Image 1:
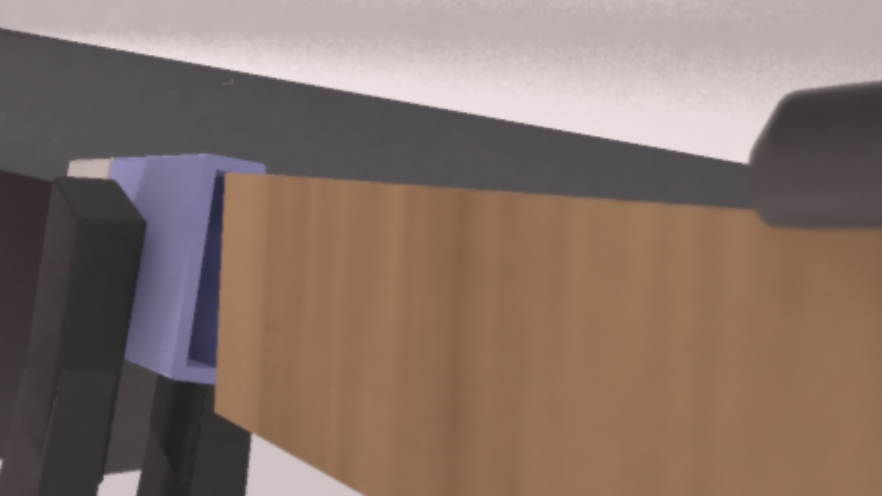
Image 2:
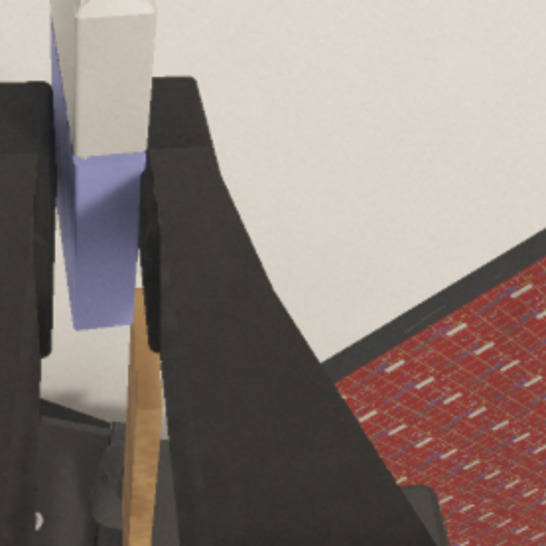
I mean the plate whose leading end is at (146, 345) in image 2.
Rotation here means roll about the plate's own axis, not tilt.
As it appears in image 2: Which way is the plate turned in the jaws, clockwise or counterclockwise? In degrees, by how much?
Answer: Counterclockwise, 9°
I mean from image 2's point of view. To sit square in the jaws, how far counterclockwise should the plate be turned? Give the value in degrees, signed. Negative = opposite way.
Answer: -9
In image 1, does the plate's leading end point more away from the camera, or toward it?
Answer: Away
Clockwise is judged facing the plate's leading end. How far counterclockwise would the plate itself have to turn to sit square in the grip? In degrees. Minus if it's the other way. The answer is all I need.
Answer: -9
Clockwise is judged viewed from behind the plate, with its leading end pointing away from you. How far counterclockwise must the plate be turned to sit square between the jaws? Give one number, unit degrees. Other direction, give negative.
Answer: +9
